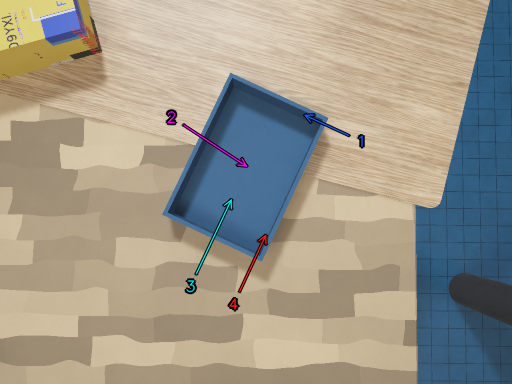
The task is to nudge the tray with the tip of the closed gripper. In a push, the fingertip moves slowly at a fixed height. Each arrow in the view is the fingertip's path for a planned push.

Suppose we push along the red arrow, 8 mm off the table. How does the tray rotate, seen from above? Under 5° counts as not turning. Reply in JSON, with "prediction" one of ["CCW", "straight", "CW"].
{"prediction": "CCW"}
